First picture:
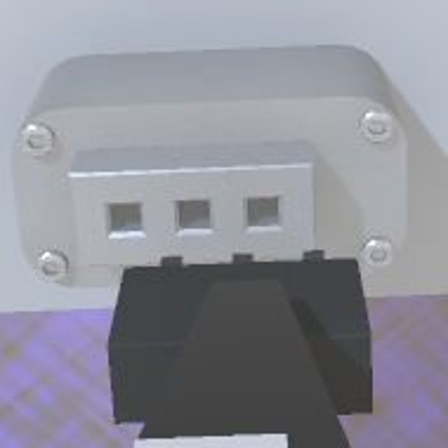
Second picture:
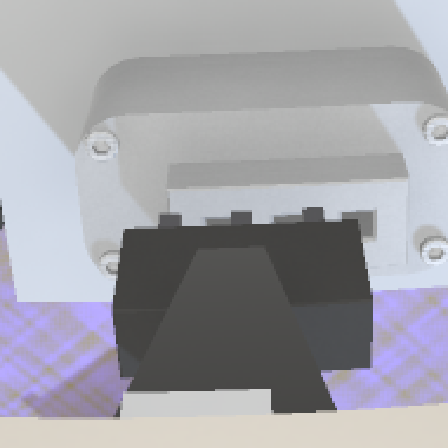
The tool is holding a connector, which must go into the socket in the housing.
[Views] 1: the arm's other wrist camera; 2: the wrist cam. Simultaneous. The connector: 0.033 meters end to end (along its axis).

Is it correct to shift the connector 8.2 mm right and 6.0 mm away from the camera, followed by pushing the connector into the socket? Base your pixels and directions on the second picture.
Not yet. Swing the connector's back end 2 degrees toward the camera, pivoting on its leading end. Then make that move, and slide it straight in.
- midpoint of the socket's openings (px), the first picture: (194, 217)
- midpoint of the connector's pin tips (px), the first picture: (243, 262)
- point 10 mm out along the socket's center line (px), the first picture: (191, 247)
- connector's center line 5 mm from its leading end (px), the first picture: (242, 277)
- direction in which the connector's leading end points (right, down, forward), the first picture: [-0.01, -0.27, 0.96]
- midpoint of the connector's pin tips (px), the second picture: (241, 219)
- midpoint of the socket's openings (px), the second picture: (289, 230)
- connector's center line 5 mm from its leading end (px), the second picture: (242, 236)
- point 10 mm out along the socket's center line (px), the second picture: (292, 260)
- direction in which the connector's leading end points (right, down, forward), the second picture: [-0.01, -0.34, 0.94]
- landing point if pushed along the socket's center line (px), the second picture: (241, 203)
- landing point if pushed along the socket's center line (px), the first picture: (243, 245)
